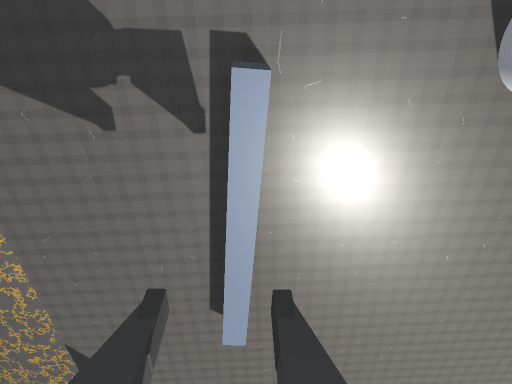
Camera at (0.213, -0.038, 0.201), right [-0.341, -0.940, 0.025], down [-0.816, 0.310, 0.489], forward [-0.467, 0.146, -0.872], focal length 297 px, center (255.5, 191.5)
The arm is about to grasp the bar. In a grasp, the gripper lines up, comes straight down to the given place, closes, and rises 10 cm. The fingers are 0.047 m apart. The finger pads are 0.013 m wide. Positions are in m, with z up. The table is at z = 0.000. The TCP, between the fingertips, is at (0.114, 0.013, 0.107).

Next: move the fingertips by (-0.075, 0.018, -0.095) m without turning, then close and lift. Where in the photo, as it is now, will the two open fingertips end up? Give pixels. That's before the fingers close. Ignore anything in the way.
(216, 272) and (271, 273)

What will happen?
It's held firmly, and lifts cleanly.
